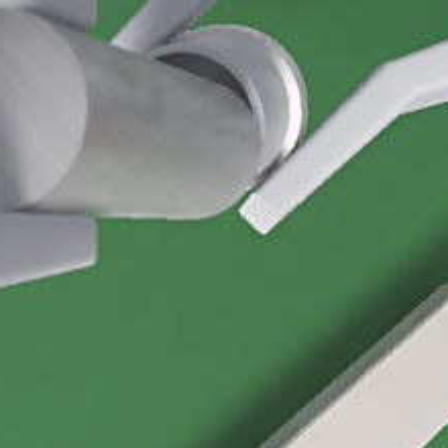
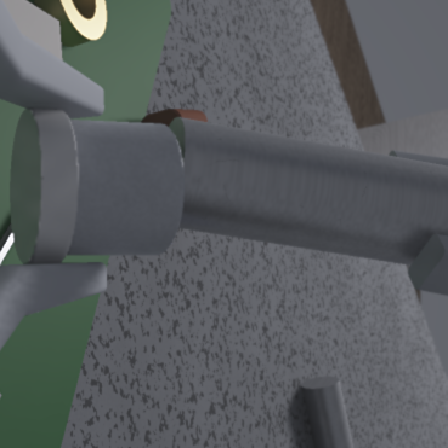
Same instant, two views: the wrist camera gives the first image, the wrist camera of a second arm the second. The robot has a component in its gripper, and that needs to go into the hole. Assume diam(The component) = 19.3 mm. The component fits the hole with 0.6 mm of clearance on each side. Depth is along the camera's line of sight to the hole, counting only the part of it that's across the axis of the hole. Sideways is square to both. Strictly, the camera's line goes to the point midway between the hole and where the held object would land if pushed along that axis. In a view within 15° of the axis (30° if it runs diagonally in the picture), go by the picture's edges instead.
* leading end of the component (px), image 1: (192, 149)
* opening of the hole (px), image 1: (182, 125)
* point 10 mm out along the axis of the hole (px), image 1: (161, 134)
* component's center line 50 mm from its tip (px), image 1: (46, 121)
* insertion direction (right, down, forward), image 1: [0.38, -0.20, 0.90]
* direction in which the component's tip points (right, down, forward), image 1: [0.41, -0.01, 0.91]
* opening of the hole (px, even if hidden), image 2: (158, 190)
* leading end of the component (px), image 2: (167, 171)
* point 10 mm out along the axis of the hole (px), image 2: (211, 191)
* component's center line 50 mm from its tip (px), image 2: (426, 215)
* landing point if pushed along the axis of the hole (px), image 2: (156, 171)
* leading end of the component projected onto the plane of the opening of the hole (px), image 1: (196, 147)
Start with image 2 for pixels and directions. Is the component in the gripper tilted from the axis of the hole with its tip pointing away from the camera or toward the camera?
away
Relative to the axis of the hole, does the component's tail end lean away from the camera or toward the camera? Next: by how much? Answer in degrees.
toward, 7.9°
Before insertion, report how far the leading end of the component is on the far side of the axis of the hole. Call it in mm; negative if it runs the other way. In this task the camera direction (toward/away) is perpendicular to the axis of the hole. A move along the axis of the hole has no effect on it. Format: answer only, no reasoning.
1
